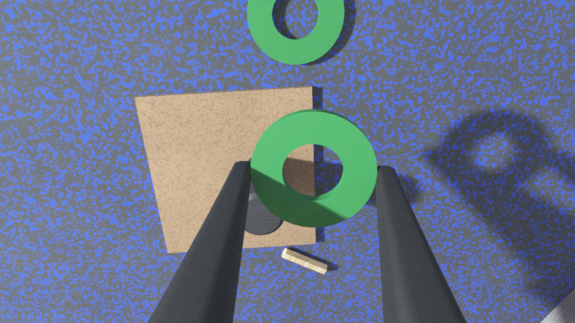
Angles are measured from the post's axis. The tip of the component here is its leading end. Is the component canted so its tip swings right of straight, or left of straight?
Right
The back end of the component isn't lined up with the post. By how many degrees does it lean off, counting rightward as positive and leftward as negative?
-7°
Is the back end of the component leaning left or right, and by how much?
Left, 7°
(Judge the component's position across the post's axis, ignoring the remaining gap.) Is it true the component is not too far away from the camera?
Yes
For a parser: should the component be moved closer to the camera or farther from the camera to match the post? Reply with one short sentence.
It should be moved farther from the camera.
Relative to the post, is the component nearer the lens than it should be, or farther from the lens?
Nearer
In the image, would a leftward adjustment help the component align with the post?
Yes
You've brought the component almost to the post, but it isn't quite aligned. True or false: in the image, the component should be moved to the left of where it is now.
True
